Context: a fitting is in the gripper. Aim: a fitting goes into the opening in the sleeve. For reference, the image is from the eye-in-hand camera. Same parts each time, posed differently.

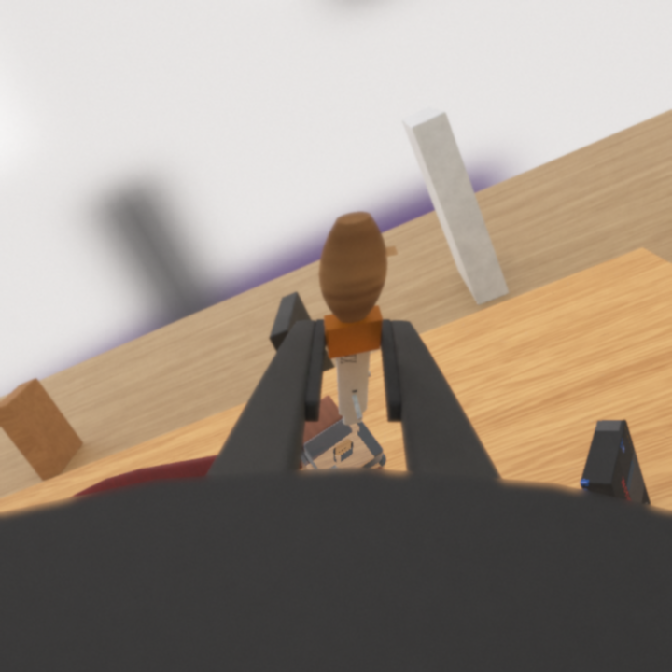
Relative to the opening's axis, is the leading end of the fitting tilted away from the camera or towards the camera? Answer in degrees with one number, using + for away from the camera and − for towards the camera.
-2

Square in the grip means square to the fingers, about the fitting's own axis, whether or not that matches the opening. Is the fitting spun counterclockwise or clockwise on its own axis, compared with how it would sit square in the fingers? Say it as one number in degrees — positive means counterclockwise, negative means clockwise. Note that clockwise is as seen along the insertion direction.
+13

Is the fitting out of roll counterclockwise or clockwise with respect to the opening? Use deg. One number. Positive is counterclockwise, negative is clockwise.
-22

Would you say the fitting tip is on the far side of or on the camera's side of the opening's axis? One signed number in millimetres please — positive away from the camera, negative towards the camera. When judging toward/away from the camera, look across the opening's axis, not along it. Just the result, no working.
+4.3
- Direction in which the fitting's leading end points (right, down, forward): [0.02, 0.51, 0.86]

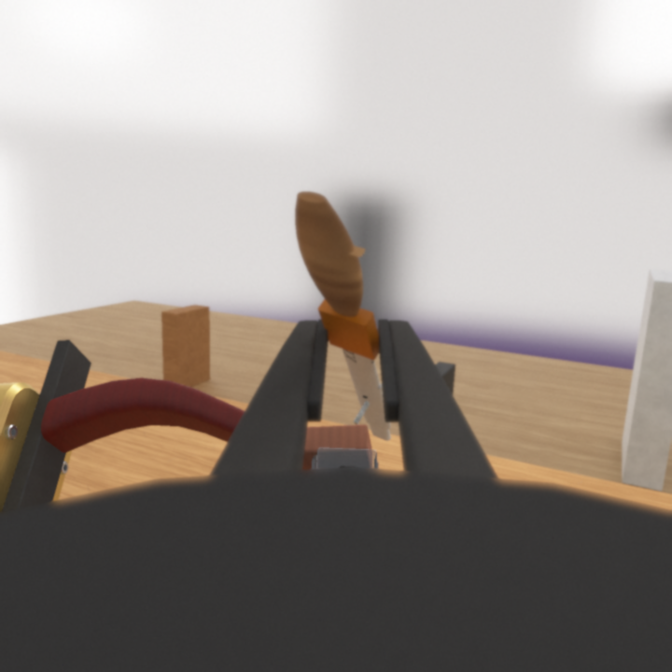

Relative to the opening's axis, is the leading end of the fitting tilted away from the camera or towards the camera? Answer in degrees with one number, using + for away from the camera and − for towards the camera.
0

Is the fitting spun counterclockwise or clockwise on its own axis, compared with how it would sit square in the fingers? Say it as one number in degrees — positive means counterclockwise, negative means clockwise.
-29

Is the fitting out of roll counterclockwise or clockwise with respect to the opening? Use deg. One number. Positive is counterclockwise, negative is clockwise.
-29

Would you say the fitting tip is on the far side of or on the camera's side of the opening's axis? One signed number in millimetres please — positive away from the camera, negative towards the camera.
+2.6
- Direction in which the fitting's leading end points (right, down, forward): [0.20, 0.59, 0.78]
